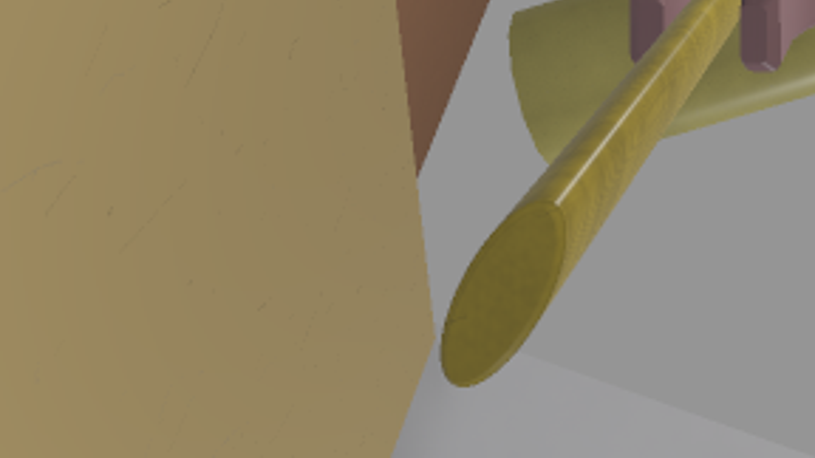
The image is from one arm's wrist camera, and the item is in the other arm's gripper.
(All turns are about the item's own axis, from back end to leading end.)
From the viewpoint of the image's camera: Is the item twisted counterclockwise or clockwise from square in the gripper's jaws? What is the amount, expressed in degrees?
Clockwise, 30.0 deg

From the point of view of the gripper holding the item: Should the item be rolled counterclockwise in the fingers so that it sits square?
No

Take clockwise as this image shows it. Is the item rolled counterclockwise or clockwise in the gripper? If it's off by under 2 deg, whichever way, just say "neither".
Clockwise

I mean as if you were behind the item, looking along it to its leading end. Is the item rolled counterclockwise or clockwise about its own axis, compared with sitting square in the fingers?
Counterclockwise
